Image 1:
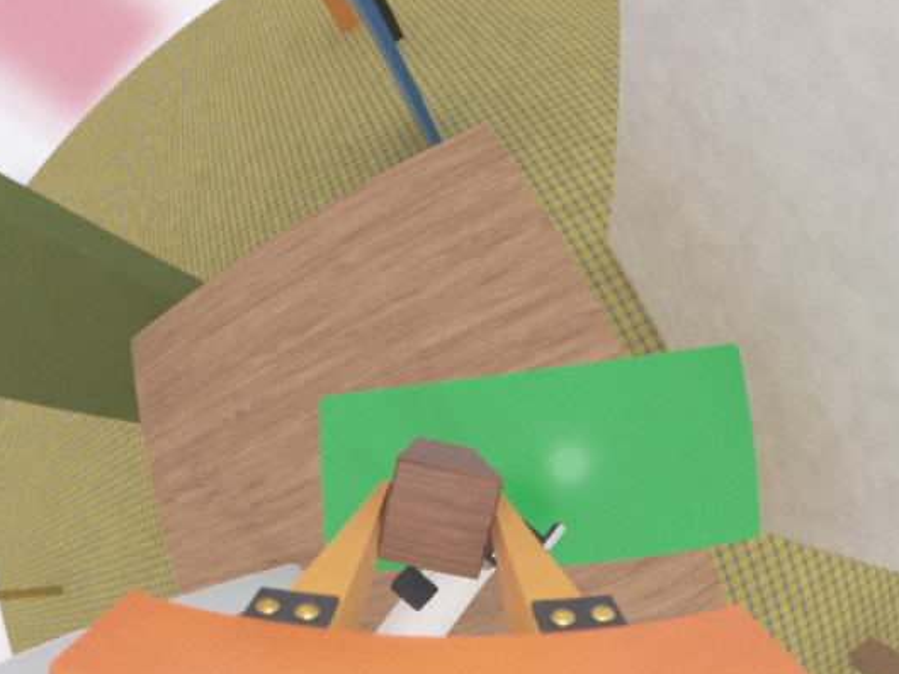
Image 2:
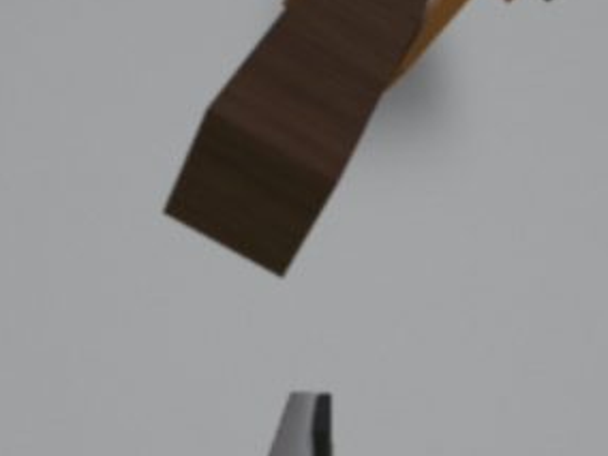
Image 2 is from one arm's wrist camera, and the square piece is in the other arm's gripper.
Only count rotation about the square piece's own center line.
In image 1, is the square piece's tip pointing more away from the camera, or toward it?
away

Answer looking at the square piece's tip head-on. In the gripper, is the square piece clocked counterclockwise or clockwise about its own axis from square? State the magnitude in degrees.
12° counterclockwise
